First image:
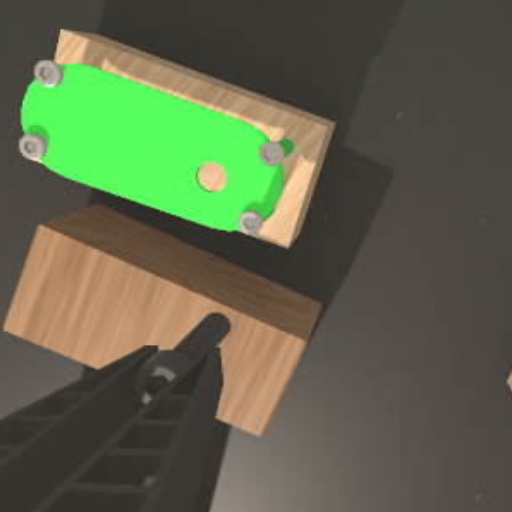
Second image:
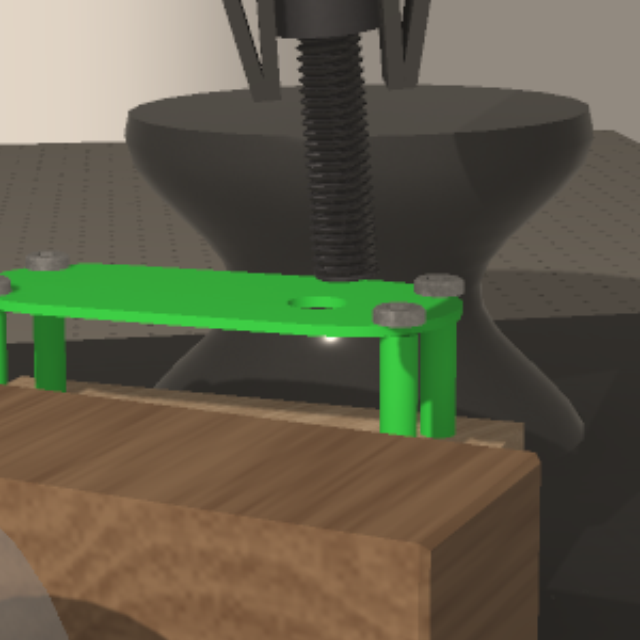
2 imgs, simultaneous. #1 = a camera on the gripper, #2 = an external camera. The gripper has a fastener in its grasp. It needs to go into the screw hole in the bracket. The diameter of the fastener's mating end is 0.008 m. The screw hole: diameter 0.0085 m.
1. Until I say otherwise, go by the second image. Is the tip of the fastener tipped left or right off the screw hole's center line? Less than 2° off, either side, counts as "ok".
right
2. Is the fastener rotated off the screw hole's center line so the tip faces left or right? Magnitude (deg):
right, 4.1°
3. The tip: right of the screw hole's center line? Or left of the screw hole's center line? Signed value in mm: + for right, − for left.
+4
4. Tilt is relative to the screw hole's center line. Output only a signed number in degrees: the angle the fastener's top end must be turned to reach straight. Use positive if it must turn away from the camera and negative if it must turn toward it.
2.3
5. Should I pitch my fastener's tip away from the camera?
No.
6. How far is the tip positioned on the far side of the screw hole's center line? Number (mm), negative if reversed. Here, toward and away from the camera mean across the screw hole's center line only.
-39
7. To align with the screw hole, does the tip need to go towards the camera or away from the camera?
away
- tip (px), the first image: (217, 324)
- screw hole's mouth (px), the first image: (211, 177)
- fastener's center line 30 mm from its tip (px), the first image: (172, 374)
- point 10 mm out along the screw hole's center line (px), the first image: (200, 182)
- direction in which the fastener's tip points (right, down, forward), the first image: [0.06, -0.29, 0.95]
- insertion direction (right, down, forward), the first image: [-0.01, -0.26, 0.97]
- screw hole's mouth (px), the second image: (317, 302)
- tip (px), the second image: (346, 275)
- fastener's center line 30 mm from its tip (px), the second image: (327, 27)
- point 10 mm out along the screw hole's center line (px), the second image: (317, 232)
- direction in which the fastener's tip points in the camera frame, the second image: [0.11, 0.97, 0.20]
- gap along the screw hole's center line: 12 mm
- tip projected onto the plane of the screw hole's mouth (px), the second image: (346, 369)
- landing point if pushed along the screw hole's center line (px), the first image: (228, 310)
